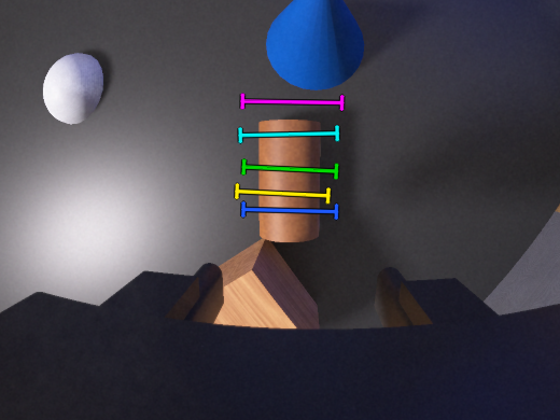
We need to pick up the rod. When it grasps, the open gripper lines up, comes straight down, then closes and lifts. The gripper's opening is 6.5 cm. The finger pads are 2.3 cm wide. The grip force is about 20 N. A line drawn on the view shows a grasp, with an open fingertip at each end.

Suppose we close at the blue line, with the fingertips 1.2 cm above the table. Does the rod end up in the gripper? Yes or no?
Yes
